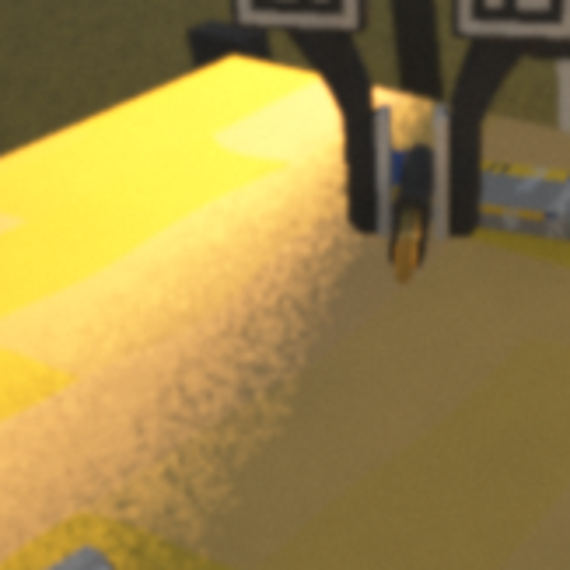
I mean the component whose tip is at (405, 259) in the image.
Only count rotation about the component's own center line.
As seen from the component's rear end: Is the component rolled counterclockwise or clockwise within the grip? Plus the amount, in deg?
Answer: Counterclockwise, 8°
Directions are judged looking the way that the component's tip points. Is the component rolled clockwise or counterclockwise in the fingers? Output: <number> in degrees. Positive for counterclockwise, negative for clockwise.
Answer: 8
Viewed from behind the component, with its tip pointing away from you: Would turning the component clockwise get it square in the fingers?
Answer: Yes
